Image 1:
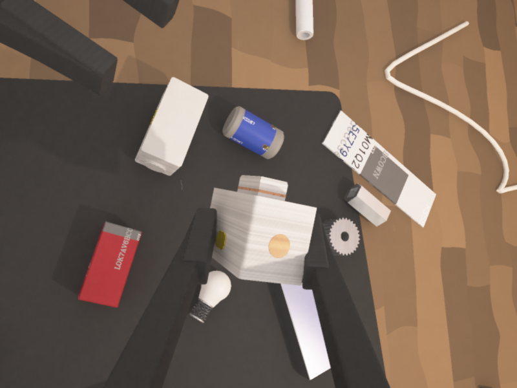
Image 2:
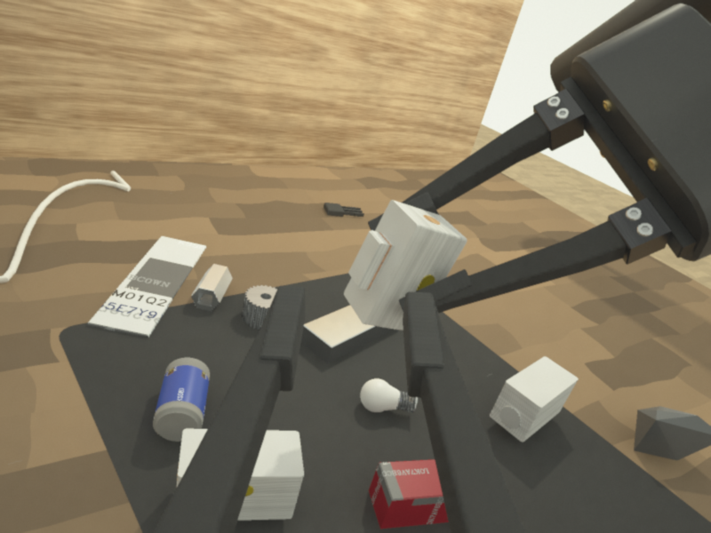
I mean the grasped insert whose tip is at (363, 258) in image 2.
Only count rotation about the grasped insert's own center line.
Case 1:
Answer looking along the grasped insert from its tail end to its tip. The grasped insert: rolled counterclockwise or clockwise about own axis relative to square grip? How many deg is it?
clockwise, 23 degrees
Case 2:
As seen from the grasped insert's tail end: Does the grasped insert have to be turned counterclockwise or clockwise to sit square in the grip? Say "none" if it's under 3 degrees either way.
counterclockwise
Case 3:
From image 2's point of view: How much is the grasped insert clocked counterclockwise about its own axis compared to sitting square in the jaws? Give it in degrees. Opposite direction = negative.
23
